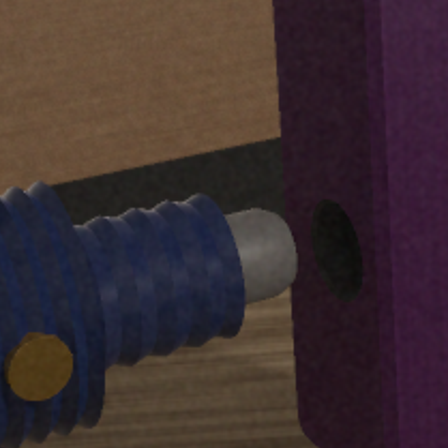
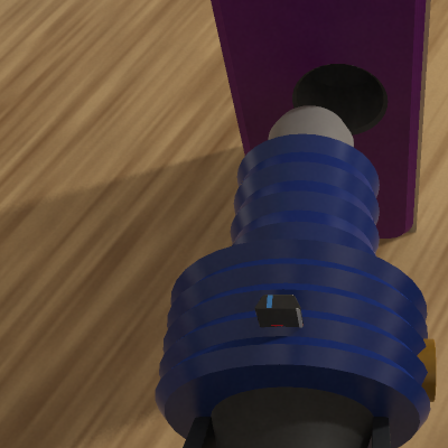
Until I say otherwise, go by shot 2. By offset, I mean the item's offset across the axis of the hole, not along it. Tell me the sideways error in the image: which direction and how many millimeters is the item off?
Left, 5 mm
